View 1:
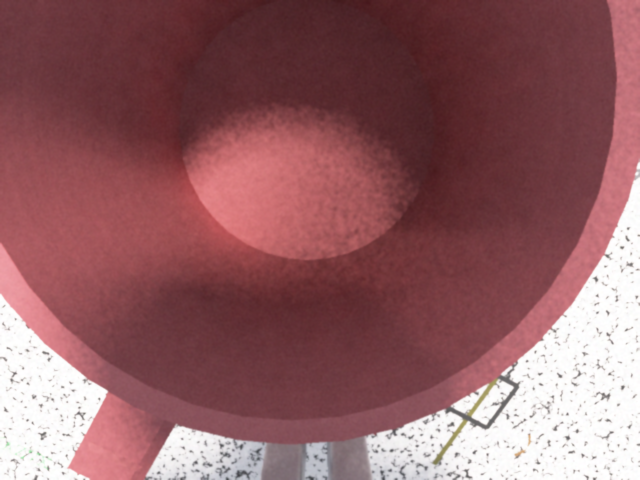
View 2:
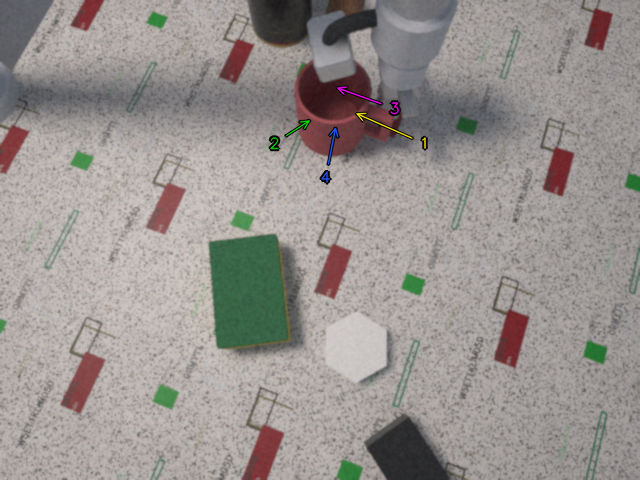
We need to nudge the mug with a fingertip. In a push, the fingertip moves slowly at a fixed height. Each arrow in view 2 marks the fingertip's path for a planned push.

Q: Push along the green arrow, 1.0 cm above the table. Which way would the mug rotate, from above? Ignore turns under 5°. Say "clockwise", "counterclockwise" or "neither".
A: clockwise

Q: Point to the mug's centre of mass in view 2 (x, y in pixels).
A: (337, 113)
